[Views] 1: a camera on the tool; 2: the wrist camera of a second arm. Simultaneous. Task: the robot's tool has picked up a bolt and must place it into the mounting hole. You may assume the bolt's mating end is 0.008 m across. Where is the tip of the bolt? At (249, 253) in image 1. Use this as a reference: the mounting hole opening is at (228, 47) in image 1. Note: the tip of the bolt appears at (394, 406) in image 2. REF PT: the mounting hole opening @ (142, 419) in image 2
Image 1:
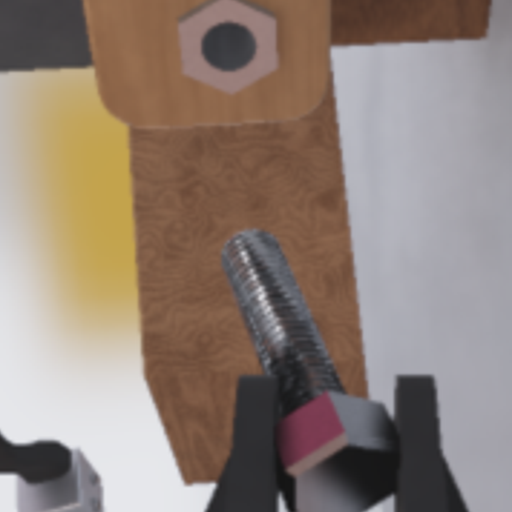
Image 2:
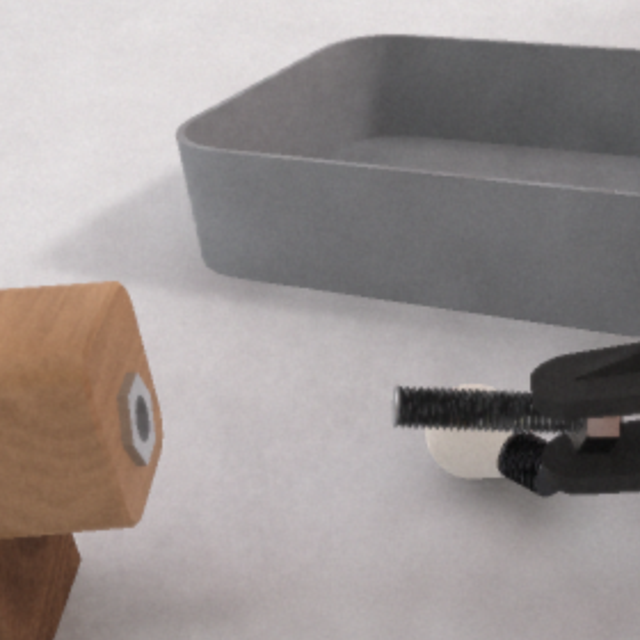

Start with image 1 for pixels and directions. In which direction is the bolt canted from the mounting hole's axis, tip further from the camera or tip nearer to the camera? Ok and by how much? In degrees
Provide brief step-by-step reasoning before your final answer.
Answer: If it were straight, the bolt would be seen about 41° from end-on
It's seen about 39° from end-on
Its back end leans 41 - 39 = 2° nearer to the camera, so its tip points further from the camera
Answer: Further, 2 degrees
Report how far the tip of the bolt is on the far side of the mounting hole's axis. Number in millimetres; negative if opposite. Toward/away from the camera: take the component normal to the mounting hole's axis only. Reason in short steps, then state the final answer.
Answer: Image 1: tip at (249, 253), mounting hole at (228, 47)
Image 2: tip at (394, 406), mounting hole at (142, 419)
Let g be the gap along the axis, d the offset away from image 1's camera, and s the offset to the right in image 1
s ≈ -0.2 mm
In image 1 it looks 25.5 mm out along the axis: 0.51 g + 0.86 d = 25.5
In image 2 it looks 42.8 mm out along the axis: 0.97 g - 0.22 d + 0.15 s = 42.8
Solving: g = 44.8 mm, d = 3.1 mm
Answer: 3.1
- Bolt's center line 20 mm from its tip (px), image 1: (292, 354)
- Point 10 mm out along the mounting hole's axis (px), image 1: (232, 83)
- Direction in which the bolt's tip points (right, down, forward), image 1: [-0.30, -0.66, 0.69]
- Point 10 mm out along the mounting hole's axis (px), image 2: (199, 414)
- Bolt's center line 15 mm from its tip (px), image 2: (476, 410)
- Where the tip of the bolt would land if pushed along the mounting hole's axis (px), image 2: (139, 426)
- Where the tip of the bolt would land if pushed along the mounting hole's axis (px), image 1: (229, 62)
